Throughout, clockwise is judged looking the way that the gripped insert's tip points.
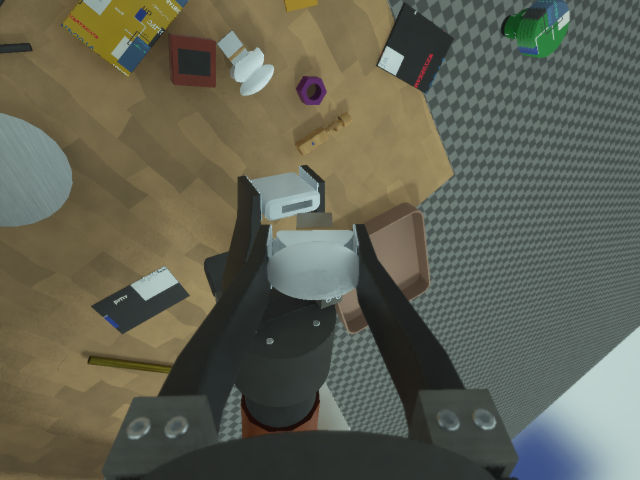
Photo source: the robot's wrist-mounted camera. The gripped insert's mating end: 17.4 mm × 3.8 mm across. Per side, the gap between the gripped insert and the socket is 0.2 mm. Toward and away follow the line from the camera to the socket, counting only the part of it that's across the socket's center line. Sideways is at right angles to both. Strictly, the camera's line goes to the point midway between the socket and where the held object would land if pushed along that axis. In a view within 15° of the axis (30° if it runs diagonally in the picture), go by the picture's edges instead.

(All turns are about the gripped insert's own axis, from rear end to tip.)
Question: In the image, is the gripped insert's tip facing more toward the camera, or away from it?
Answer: away

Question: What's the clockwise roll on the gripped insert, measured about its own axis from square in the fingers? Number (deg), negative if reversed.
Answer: 0
